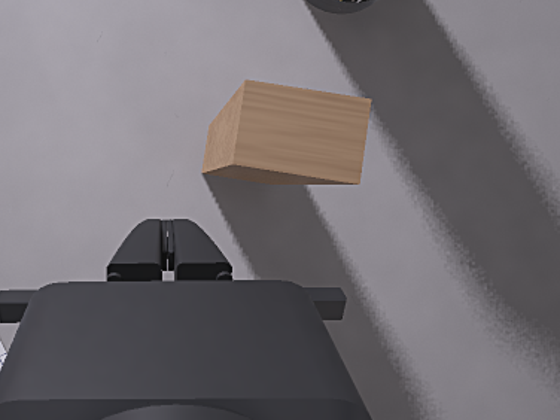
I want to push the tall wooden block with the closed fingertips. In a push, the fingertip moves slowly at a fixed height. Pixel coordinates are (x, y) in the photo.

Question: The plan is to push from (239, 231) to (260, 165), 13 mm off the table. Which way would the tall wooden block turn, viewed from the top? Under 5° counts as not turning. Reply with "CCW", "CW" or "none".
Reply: CCW
